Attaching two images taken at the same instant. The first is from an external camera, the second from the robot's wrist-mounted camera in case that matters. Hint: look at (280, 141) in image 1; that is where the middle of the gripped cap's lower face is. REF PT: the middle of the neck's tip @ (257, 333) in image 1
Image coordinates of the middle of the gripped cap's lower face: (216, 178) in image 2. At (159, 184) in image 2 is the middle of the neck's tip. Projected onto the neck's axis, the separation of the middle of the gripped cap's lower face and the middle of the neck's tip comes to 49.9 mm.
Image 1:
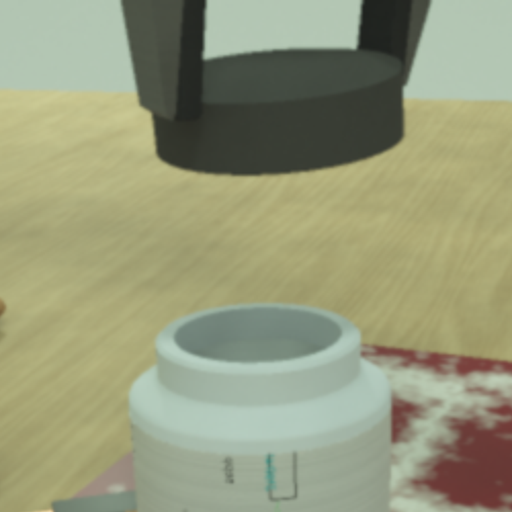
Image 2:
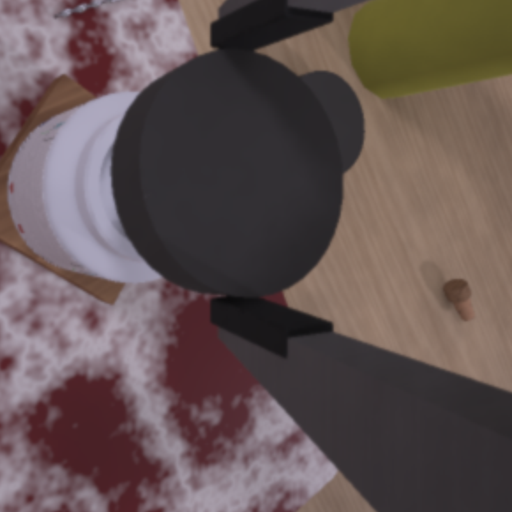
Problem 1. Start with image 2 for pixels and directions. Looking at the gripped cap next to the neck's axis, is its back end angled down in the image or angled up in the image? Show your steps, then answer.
Leading end at (216, 178)
10 mm back along its center line: (238, 173)
If it were straight, that would be at (238, 176)
The difference has a component of 2.8 px up in the image
At about 4.12 px/mm, that's 2.8 / 4.12 = 0.7 mm
Its back end leans asin(0.7 / 10) = 4° that way, so its leading end points down in the image
Answer: up

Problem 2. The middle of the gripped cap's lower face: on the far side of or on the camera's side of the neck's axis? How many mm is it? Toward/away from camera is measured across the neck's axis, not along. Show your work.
Image 2: leading end at (216, 178), neck at (159, 184)
Image 1: leading end at (280, 141), neck at (257, 333)
Let g be the gap along the axis, d the offset away from image 2's camera, and s the offset downward in image 2
s ≈ -0.5 mm
In image 2 it looks 14.6 mm out along the axis: 0.47 g + 0.88 d = 14.6
In image 1 it looks 44.8 mm out along the axis: 0.95 g + 0.22 d + 0.24 s = 44.8
Solving: g = 49.6 mm, d = -9.9 mm
Answer: 9.9 mm to the camera's side
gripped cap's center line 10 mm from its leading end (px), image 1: (276, 98)
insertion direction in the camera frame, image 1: [0.03, 0.90, 0.43]
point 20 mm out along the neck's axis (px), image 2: (189, 182)
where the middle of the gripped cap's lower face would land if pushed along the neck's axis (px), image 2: (132, 185)
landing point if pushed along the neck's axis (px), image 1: (285, 342)

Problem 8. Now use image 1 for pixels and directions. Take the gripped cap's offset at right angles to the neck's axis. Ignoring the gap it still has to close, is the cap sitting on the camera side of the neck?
Yes

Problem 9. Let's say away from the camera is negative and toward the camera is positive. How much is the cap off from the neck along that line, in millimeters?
+7.2 mm

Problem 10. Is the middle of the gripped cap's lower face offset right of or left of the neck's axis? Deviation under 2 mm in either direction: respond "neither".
right
